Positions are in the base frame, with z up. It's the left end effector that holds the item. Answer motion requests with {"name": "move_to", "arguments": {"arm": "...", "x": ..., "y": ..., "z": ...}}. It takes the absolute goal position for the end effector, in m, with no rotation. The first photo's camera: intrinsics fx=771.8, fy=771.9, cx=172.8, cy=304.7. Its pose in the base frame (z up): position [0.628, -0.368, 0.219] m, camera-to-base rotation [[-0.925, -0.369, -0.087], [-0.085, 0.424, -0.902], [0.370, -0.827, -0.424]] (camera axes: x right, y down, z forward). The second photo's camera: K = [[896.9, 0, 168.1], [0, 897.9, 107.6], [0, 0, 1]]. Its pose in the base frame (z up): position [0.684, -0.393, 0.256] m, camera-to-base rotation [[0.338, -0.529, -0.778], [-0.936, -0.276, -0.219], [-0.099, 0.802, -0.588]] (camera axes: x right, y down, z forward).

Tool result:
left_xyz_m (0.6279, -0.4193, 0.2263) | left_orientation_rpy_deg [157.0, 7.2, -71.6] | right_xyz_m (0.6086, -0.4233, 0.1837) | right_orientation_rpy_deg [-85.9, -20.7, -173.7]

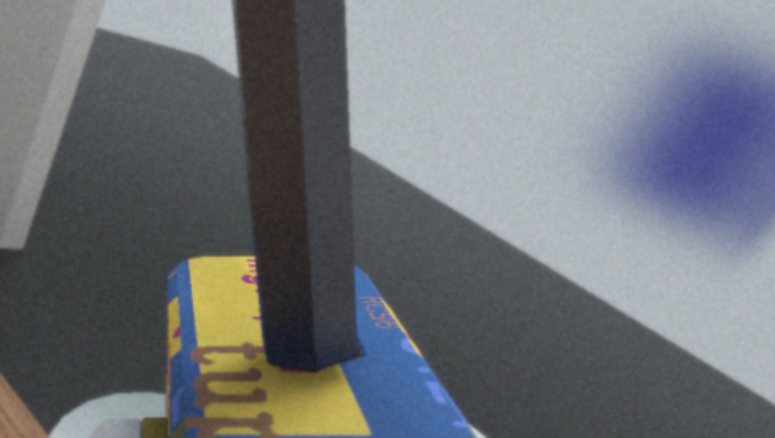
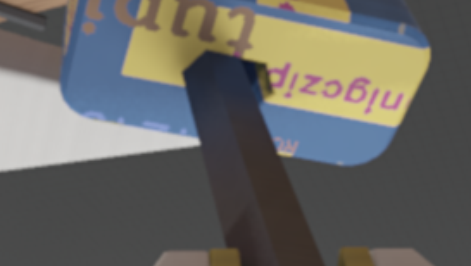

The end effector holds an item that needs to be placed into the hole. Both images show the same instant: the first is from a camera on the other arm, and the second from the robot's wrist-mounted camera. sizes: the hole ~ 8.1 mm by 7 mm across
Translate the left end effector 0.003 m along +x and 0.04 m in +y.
{"name": "move_to", "arguments": {"arm": "left", "x": 0.6309, "y": -0.3793, "z": 0.2263}}
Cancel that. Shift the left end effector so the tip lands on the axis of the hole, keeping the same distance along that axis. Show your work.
Now at (0.6279, -0.4193, 0.2263)
Move by (-0.0007, -0.0035, 0.0001)
x: 0.6279 - 0.0007 = 0.6272
y: -0.4193 - 0.0035 = -0.4228
z: 0.2263 + 0.0001 = 0.2264
Final answer: {"name": "move_to", "arguments": {"arm": "left", "x": 0.6272, "y": -0.4228, "z": 0.2264}}
